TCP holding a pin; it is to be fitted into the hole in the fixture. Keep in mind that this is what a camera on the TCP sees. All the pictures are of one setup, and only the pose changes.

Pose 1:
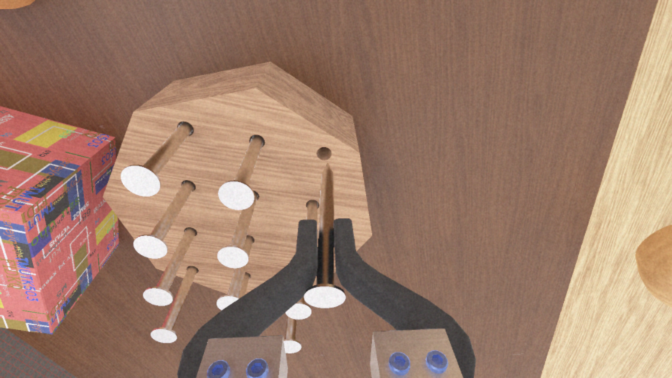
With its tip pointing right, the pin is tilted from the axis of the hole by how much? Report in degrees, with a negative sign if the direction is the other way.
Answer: 1

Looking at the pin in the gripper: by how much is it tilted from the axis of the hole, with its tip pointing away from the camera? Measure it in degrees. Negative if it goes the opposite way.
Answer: -7
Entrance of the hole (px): (324, 153)
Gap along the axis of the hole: 11.0 mm

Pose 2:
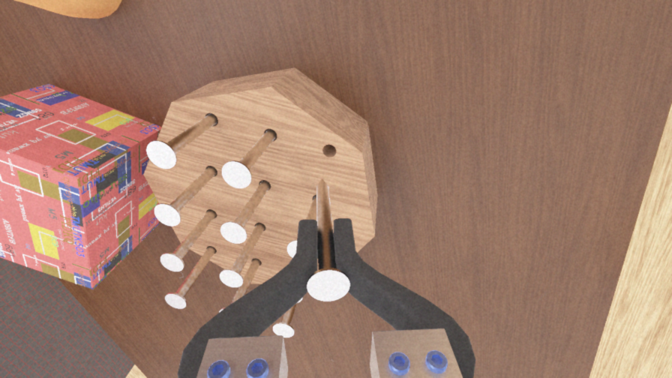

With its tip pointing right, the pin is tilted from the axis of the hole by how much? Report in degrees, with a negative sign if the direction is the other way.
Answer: -11

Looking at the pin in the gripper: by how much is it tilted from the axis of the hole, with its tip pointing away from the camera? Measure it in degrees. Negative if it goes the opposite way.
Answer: 6
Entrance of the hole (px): (329, 150)
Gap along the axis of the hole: 23.4 mm

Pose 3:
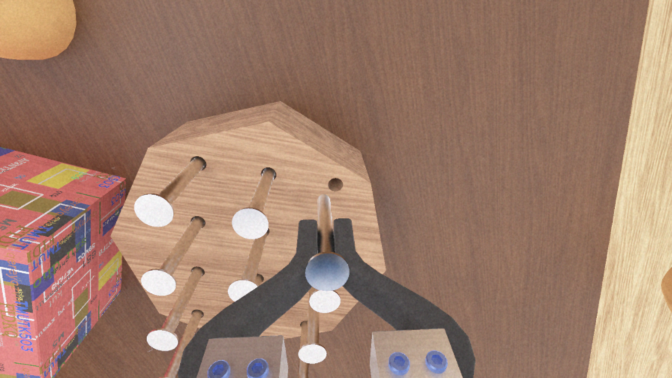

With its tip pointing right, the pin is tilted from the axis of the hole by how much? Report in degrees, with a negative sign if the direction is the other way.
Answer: -1

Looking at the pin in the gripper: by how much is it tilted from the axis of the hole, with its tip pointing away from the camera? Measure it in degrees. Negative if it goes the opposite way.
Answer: 7
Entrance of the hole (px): (335, 184)
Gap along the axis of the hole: 2.9 mm

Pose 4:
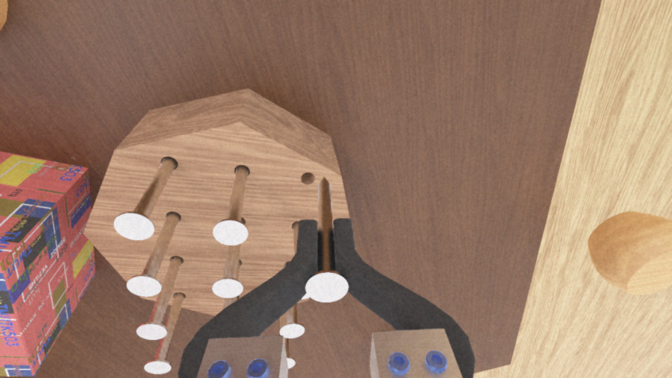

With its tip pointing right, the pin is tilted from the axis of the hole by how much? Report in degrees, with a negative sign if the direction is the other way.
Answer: 5

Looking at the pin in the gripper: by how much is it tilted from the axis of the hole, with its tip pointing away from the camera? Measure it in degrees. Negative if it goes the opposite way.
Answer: 5
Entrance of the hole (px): (307, 178)
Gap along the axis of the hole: 10.8 mm

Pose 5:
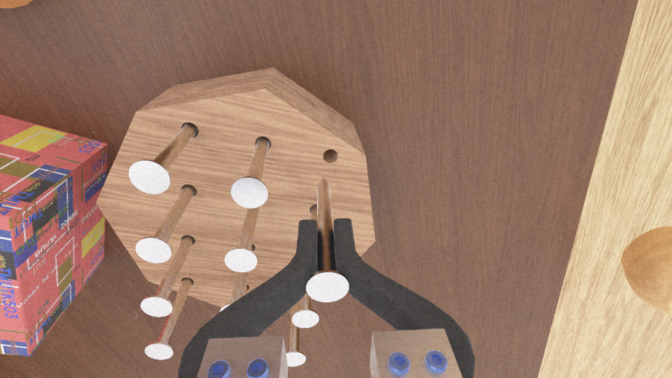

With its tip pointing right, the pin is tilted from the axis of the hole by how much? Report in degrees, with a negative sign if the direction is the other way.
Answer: 2

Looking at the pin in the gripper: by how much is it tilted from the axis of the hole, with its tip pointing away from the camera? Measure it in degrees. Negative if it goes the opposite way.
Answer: 0
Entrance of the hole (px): (330, 156)
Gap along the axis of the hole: 9.1 mm

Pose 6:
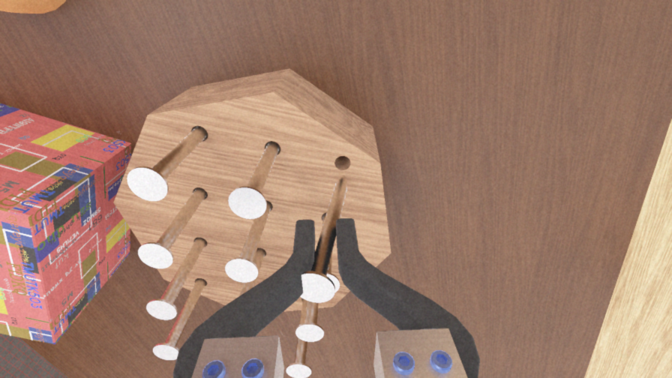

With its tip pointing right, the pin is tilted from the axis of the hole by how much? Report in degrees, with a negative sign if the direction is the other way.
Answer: 8

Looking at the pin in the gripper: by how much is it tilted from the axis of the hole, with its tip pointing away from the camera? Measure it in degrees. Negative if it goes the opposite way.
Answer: -1
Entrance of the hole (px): (342, 163)
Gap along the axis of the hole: 0.2 mm
